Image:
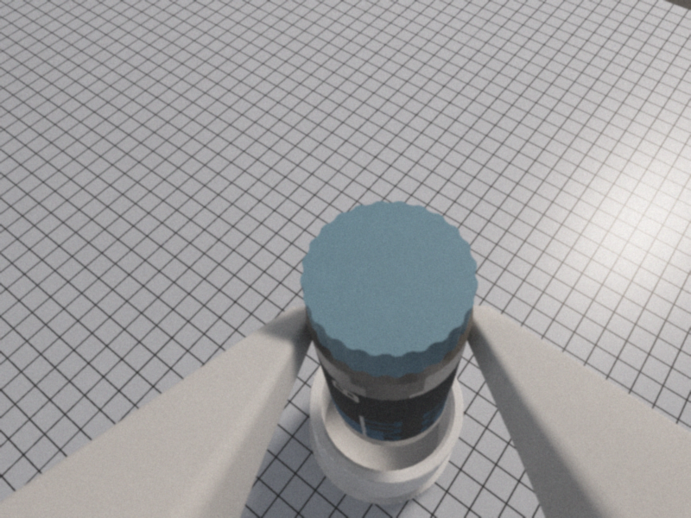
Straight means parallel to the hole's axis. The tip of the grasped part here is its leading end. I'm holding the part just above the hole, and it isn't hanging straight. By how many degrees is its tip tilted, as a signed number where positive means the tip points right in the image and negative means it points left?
3°

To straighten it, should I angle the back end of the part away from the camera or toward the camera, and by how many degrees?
Away from the camera, 2 degrees

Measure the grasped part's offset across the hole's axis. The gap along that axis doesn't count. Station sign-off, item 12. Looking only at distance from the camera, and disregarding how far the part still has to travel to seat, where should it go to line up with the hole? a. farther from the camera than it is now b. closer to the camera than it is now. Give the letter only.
a

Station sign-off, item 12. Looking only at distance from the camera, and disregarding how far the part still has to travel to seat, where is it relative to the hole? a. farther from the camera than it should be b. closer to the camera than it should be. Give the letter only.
b

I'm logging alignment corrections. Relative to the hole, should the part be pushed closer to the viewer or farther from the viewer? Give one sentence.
It should be pushed farther from the viewer.
